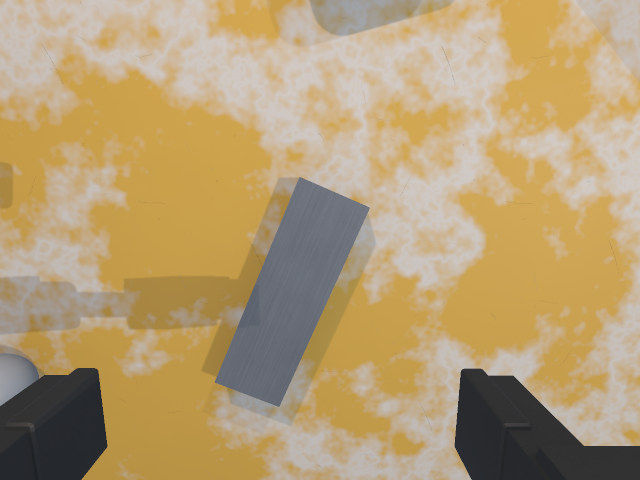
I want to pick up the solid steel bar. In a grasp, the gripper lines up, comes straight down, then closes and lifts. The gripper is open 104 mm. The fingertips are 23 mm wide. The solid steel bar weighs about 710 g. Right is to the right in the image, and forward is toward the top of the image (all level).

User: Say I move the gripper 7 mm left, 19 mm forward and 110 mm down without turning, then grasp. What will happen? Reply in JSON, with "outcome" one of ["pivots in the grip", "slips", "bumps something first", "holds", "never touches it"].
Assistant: {"outcome": "pivots in the grip"}

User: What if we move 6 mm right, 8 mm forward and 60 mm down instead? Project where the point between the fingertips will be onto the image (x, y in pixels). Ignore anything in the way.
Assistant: (308, 308)

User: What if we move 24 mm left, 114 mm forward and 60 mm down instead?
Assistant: (234, 63)
